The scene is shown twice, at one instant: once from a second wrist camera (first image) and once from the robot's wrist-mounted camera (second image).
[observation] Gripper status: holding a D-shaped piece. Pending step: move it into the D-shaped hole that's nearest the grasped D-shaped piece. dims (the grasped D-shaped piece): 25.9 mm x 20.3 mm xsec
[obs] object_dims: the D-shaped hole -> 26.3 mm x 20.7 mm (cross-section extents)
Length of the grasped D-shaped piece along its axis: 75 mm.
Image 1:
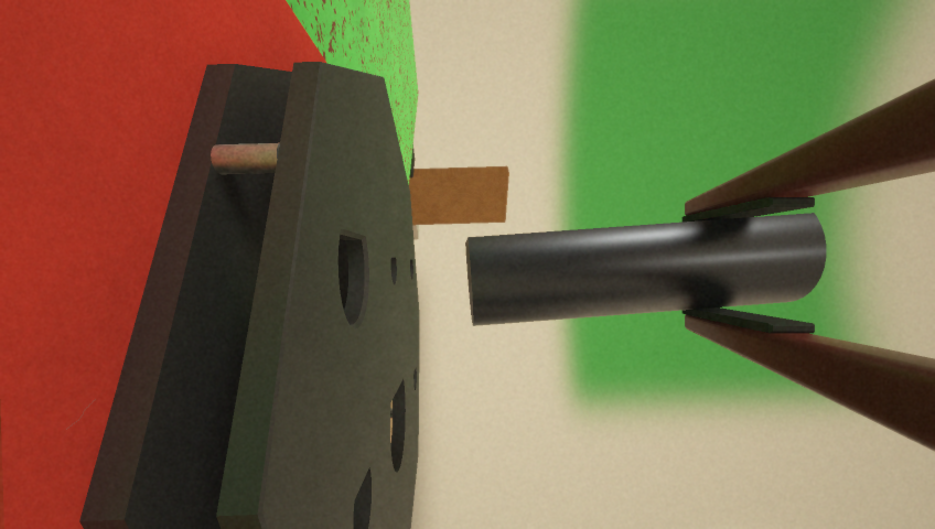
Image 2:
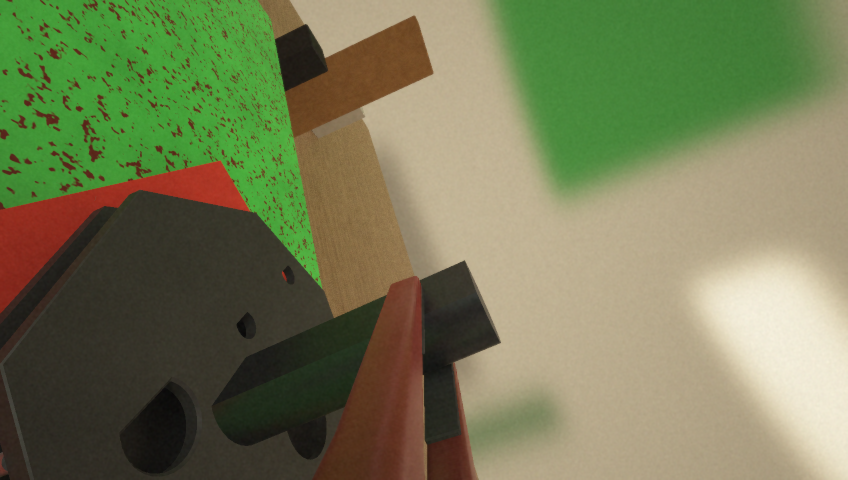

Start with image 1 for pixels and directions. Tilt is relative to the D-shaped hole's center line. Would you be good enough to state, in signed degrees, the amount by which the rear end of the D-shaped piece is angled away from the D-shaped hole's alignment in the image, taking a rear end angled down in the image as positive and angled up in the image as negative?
-2°

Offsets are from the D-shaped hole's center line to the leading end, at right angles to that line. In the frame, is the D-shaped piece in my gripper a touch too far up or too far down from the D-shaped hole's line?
down
